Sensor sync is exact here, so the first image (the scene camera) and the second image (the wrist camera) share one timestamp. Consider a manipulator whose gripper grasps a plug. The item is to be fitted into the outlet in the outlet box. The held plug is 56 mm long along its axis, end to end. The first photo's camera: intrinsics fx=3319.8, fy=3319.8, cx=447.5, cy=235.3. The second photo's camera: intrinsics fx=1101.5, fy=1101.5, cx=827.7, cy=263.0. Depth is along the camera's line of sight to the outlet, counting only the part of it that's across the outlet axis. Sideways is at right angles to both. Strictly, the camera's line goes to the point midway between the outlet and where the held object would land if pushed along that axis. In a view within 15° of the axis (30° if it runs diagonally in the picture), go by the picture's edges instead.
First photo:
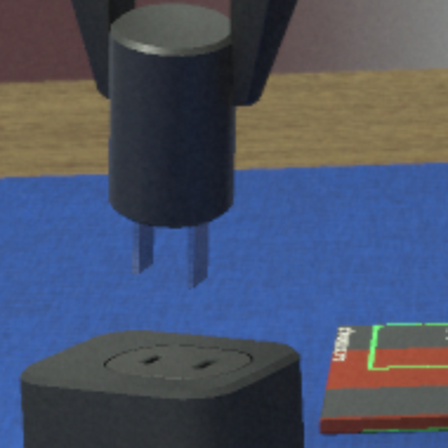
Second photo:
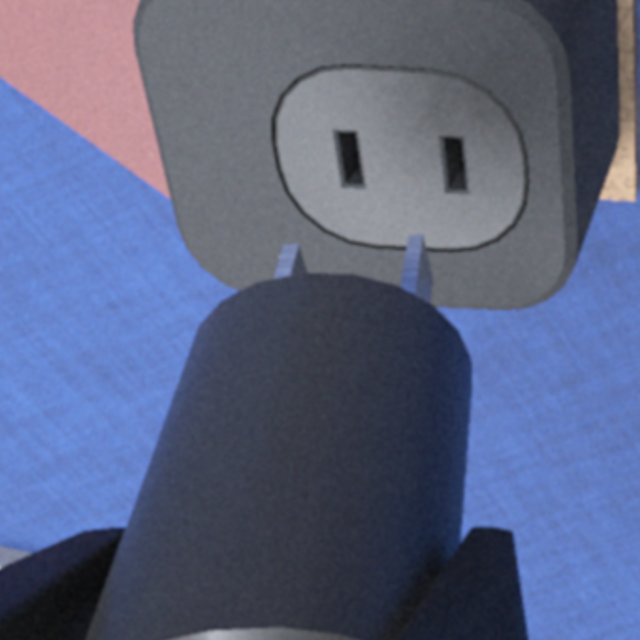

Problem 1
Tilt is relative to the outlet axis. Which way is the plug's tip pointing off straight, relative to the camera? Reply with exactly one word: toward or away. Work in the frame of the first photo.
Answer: away
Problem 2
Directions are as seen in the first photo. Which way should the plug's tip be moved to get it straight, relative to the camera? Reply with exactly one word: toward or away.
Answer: toward
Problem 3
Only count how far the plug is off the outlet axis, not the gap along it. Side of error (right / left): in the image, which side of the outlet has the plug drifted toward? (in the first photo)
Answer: Left
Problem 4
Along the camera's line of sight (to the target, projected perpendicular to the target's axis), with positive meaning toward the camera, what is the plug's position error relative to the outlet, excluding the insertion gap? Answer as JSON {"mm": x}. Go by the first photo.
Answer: {"mm": 3.3}
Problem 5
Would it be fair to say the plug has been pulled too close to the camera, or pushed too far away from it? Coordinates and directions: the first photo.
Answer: pulled
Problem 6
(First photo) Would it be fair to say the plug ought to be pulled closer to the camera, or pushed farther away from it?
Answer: pushed
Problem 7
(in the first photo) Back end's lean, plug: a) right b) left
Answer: a
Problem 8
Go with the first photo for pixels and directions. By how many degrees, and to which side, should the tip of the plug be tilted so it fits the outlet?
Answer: 4° to the right
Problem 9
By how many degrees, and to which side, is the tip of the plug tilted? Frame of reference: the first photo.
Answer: 4° to the left
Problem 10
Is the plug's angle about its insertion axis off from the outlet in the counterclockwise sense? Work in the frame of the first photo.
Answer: Yes.
